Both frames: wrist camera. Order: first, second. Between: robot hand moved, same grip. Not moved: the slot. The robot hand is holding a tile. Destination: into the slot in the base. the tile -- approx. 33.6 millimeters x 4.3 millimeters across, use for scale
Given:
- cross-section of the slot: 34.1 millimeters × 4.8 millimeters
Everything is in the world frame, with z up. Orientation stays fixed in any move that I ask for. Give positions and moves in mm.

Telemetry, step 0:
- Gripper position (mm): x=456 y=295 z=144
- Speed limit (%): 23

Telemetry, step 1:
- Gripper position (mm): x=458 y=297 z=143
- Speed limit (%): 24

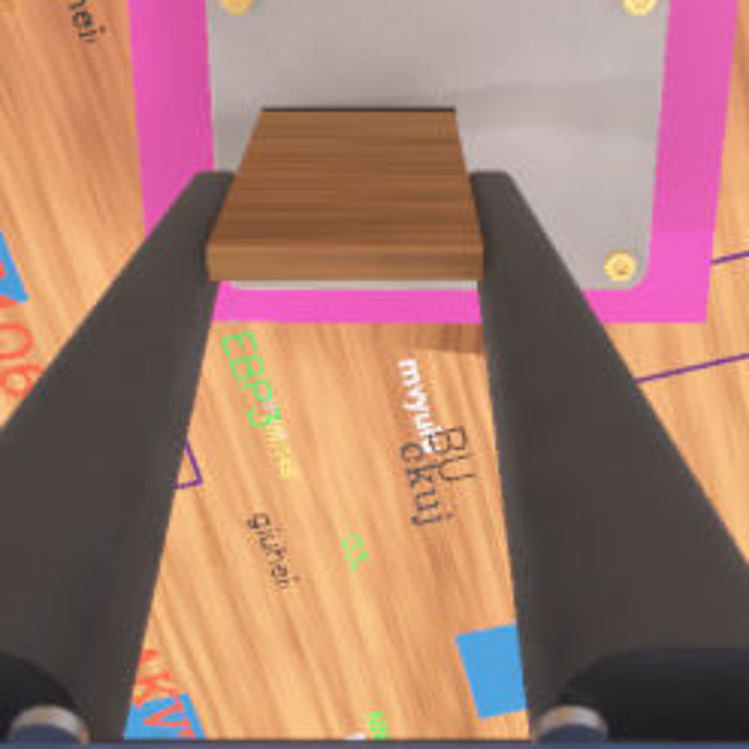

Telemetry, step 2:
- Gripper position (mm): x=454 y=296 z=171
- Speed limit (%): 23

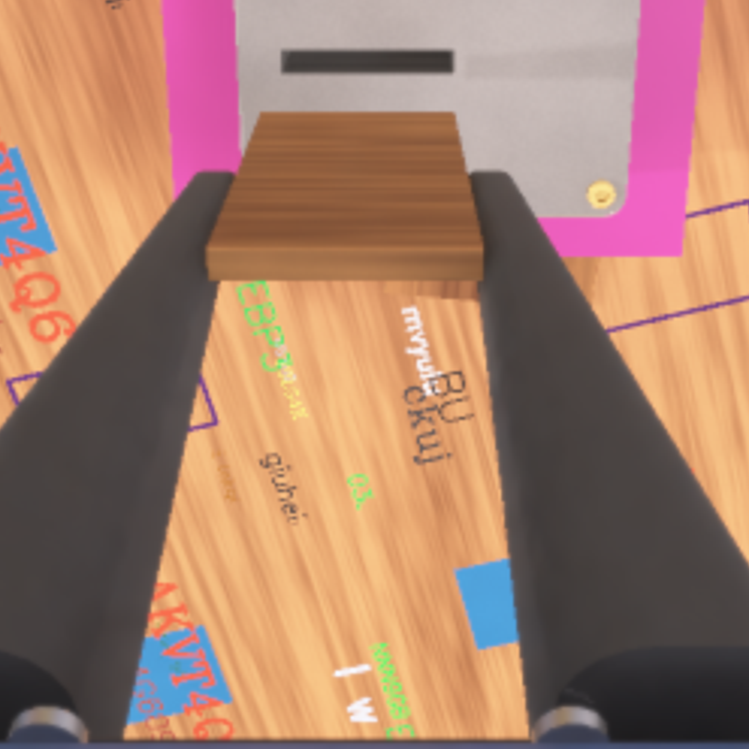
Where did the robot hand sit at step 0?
x=456 y=295 z=144
